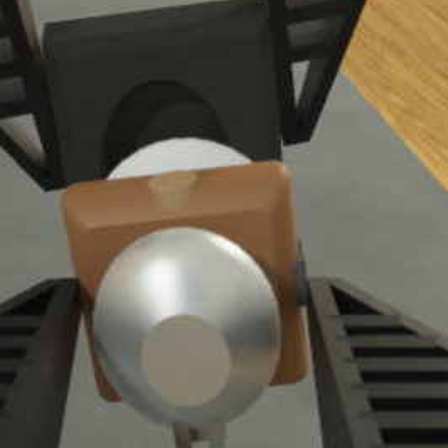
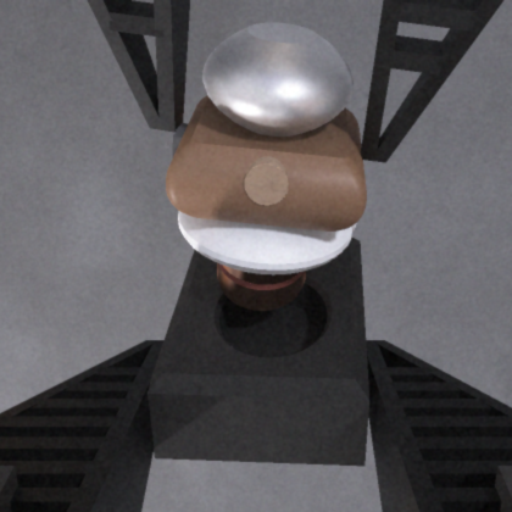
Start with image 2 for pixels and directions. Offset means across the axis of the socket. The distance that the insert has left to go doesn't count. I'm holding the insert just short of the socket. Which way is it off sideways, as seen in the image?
Left.
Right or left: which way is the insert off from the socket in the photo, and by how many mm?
Left, 2.1 mm
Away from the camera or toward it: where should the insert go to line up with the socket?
Toward it
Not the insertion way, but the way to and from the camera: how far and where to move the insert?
8.3 mm closer to the camera
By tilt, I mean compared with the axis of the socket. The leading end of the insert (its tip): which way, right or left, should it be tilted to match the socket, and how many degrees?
Right, 6°
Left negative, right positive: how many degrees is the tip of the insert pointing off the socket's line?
-6°
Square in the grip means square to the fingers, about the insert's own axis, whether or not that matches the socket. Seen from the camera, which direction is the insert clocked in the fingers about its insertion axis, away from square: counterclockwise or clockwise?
counterclockwise
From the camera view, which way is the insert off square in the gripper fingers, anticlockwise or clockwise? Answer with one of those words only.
anticlockwise
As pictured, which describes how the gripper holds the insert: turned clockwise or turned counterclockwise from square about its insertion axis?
It's held turned counterclockwise from square.
